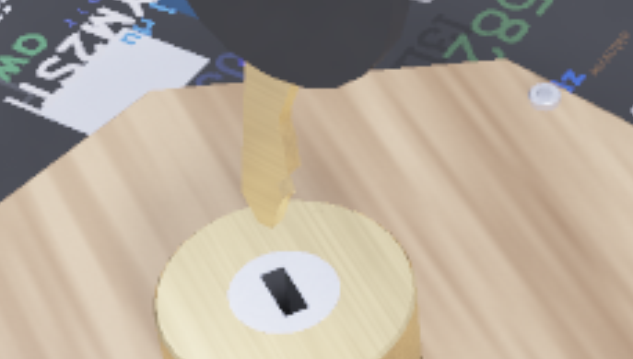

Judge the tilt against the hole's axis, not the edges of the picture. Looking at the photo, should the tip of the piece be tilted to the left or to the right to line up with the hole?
To the right.
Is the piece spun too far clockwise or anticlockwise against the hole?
anticlockwise
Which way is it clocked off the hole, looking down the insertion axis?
Counterclockwise
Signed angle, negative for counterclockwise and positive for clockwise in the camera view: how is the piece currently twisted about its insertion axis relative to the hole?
-30°
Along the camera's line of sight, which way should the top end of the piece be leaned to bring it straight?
Toward the camera
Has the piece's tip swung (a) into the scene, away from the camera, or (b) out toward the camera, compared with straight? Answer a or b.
b
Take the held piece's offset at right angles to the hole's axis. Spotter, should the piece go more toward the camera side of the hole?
Yes
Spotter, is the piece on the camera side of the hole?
No
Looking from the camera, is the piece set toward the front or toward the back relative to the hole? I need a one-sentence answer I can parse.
It is set toward the back.
